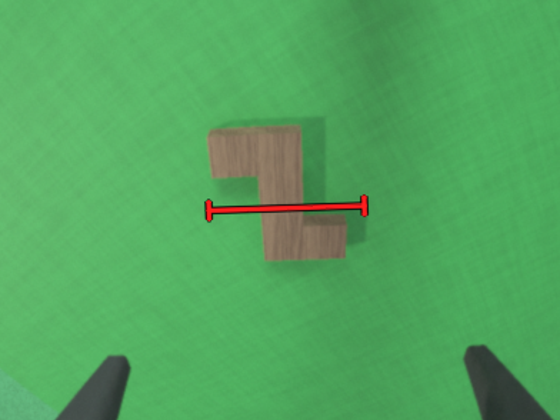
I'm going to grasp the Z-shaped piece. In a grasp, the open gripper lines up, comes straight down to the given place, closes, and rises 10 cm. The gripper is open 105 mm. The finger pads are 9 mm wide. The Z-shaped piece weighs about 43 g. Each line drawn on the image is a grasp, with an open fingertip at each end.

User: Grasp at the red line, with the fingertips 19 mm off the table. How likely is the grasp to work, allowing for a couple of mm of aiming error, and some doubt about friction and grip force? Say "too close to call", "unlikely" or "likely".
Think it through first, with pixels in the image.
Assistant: Open fingertips: (208, 210) and (364, 205)
Way in: clear.
Between the pads: nothing. They close 4 mm short of it.
Answer: unlikely
